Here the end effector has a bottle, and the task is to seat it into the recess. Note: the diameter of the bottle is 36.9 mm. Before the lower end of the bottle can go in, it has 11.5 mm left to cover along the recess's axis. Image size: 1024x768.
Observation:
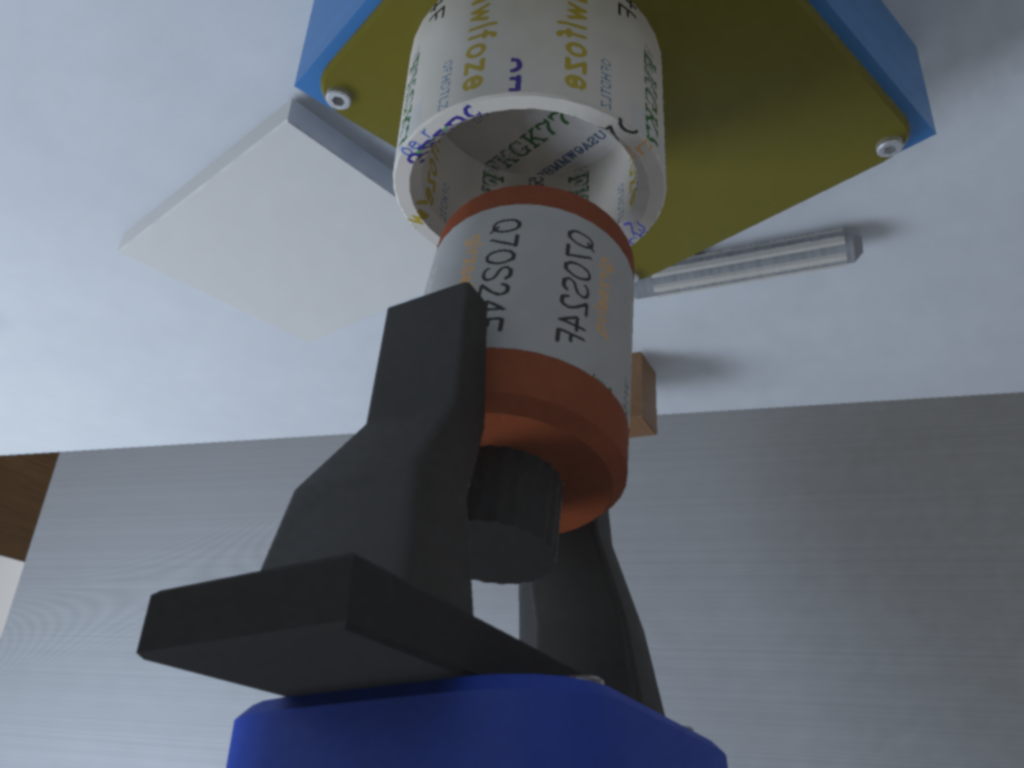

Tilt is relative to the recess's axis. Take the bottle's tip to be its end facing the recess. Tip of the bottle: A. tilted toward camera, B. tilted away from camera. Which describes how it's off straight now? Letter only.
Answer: B

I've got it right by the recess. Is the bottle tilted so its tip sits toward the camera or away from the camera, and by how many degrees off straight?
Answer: Tip away from the camera, 14°

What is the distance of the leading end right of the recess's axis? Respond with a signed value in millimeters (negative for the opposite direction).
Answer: 2.0

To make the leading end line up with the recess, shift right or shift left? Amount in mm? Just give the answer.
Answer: left, 2.0 mm

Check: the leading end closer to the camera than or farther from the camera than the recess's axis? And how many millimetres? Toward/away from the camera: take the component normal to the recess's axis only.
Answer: farther, 3.9 mm

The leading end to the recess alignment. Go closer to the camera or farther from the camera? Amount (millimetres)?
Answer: closer, 3.9 mm
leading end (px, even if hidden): [535, 261]
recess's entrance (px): [528, 198]
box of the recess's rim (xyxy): [420, 118, 638, 260]
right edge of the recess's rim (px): [637, 203]
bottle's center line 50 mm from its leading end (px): [500, 484]
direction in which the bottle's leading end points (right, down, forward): [0.13, -0.77, 0.63]
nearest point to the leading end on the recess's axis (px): [525, 248]
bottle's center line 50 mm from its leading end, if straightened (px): [523, 520]
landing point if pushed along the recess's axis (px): [538, 212]
